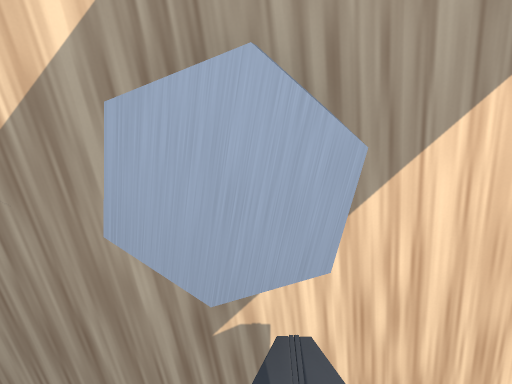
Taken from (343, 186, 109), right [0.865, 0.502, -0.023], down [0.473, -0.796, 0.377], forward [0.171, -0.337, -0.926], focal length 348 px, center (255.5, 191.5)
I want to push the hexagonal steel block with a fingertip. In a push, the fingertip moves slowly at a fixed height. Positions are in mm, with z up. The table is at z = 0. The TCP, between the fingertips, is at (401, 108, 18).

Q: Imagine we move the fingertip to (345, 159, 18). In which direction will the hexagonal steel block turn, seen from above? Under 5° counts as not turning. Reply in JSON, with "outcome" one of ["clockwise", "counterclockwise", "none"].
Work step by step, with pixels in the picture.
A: The push goes from (293, 351) to (218, 150).
In the picture, it goes mostly up.
The center of mass is at (235, 163). Projected to the push's height, it's at (236, 159).
The push's line passes left of the center of mass.
Pushing up, left of the center of mass, turns it clockwise.
Answer: {"outcome": "clockwise"}
